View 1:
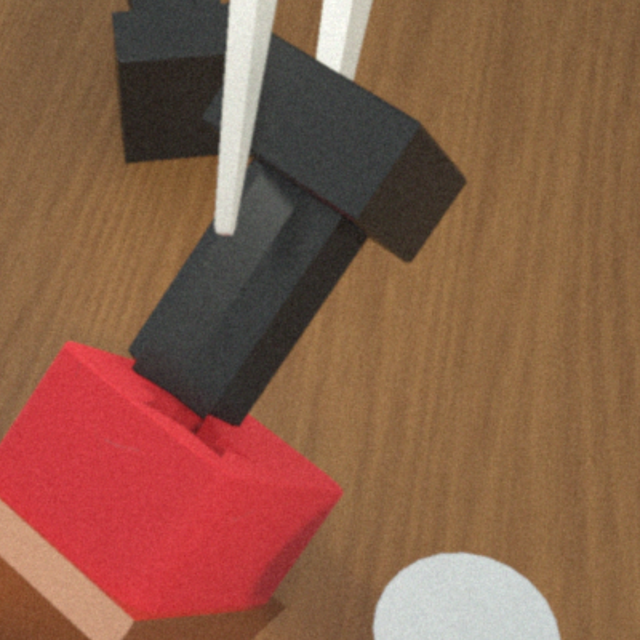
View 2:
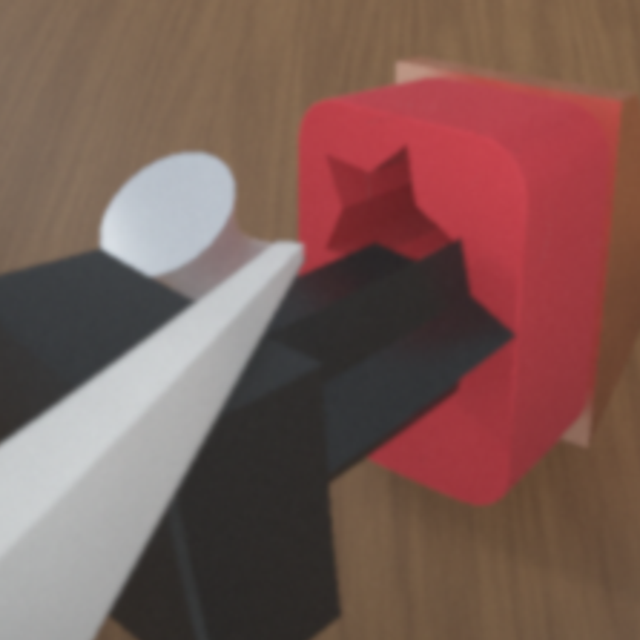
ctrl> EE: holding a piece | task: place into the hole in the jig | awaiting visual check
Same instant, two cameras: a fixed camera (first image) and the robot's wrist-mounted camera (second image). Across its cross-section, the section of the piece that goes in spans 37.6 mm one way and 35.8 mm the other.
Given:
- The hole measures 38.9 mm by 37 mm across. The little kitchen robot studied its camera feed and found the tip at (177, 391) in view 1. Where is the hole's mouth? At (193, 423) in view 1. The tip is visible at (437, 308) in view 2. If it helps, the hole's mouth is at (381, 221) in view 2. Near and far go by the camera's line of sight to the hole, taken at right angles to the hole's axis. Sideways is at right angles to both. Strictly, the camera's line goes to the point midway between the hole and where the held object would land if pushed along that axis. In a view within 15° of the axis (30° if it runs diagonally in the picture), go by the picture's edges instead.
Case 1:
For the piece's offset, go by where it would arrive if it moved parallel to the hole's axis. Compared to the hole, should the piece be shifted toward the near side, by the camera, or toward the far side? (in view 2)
Toward the far side, 3.1 mm.

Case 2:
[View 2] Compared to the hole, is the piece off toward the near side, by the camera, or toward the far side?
Toward the near side, 3.1 mm.

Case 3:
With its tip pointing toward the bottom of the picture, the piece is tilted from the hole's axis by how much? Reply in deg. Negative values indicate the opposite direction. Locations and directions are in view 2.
0

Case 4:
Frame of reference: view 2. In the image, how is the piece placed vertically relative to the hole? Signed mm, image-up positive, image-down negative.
-22.2 mm

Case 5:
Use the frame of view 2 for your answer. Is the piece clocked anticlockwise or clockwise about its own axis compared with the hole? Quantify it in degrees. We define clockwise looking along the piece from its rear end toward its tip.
anticlockwise, 1°

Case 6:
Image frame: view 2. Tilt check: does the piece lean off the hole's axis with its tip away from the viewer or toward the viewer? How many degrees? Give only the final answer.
0°
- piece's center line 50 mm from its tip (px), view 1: (281, 235)
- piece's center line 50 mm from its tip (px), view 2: (268, 405)
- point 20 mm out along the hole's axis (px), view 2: (319, 247)
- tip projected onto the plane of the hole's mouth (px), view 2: (440, 306)
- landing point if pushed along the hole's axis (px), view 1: (175, 395)

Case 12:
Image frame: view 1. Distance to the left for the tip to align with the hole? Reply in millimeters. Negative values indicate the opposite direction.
-8.2
